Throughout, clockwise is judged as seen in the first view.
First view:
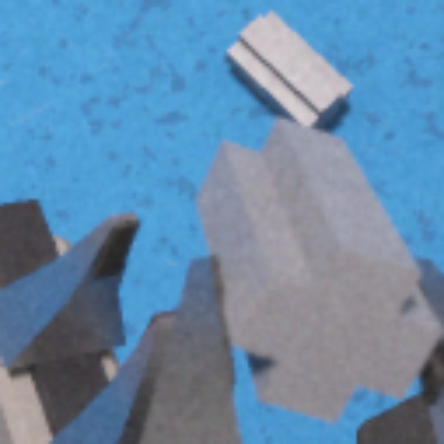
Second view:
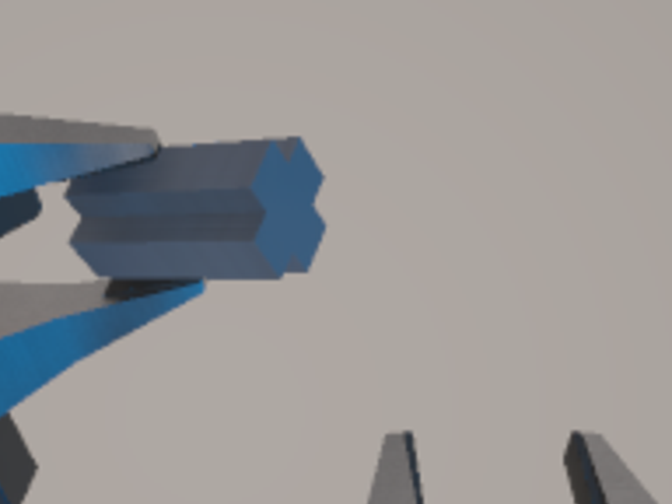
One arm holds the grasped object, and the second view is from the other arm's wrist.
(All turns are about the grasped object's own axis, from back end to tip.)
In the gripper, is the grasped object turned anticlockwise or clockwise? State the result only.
Clockwise

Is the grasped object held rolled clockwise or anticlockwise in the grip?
Clockwise
